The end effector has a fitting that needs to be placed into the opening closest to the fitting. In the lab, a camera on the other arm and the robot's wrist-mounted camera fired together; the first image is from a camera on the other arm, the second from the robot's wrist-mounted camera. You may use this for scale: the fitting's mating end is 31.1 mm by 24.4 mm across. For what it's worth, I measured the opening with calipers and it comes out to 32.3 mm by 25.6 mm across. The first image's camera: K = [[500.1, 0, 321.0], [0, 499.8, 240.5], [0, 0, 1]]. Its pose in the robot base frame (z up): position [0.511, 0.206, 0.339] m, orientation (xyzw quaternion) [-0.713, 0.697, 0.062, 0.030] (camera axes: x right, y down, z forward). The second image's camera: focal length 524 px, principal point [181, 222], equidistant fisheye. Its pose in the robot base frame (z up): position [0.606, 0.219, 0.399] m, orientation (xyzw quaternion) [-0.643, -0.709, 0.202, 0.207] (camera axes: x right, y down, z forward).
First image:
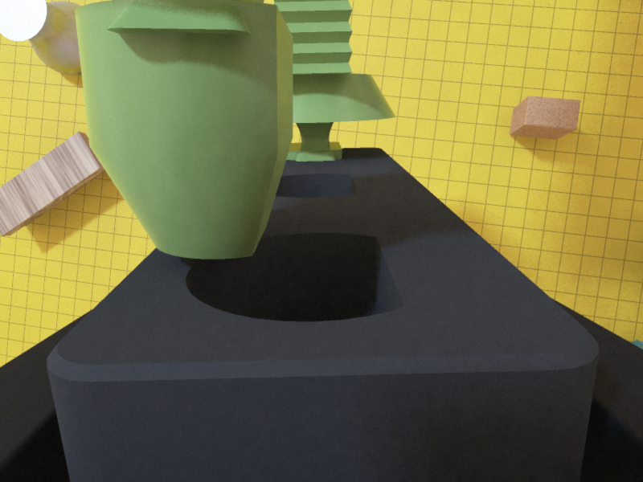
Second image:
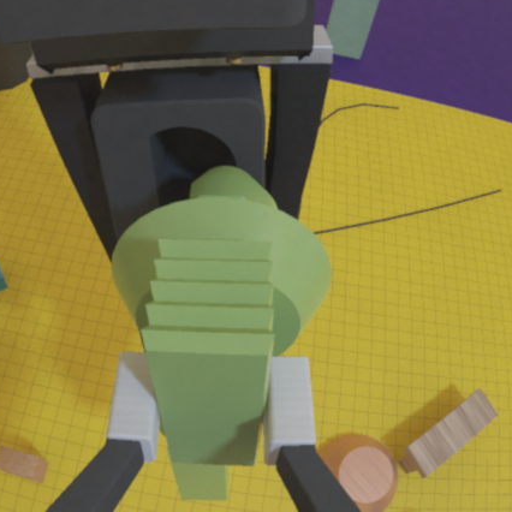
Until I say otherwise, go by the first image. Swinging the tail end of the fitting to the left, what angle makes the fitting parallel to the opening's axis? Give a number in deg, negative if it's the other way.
+2

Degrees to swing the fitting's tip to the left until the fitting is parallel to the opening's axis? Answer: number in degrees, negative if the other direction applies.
-2

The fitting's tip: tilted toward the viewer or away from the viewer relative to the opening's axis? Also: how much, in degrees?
toward, 1 degree

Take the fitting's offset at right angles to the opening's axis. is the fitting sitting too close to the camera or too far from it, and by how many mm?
too far from the camera, 6.8 mm

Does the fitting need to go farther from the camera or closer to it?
Closer to the camera, by 6.8 mm.

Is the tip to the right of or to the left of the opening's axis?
left

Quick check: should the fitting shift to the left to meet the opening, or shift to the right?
It should shift to the right.
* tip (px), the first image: [223, 239]
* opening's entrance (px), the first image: [314, 266]
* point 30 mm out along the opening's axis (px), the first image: [306, 14]
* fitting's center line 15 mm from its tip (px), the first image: [218, 128]
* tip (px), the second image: [226, 189]
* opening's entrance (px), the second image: [184, 171]
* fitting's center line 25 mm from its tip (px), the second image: [222, 247]
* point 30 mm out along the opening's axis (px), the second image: [177, 239]
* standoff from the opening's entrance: 2.4 mm
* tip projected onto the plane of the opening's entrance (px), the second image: [226, 184]
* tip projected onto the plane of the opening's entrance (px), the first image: [224, 255]

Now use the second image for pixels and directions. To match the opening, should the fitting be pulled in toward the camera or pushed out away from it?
Pulled in

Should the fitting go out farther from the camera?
No

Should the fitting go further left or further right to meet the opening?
left

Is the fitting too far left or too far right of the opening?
right
